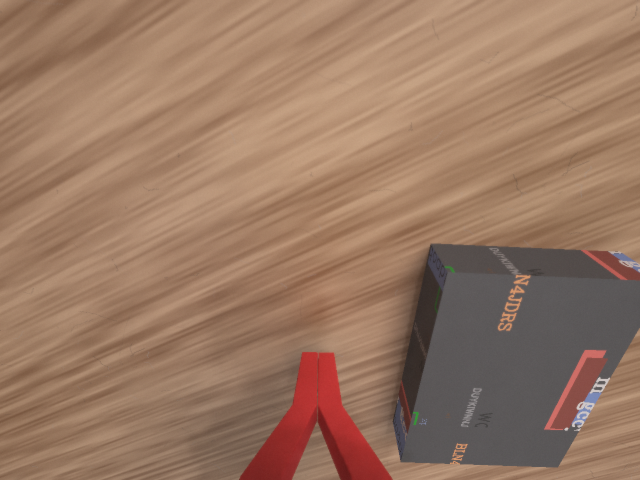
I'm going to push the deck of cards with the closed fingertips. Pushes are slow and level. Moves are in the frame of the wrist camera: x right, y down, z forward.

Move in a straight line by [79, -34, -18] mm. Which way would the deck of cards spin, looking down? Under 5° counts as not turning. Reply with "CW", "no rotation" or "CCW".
CW
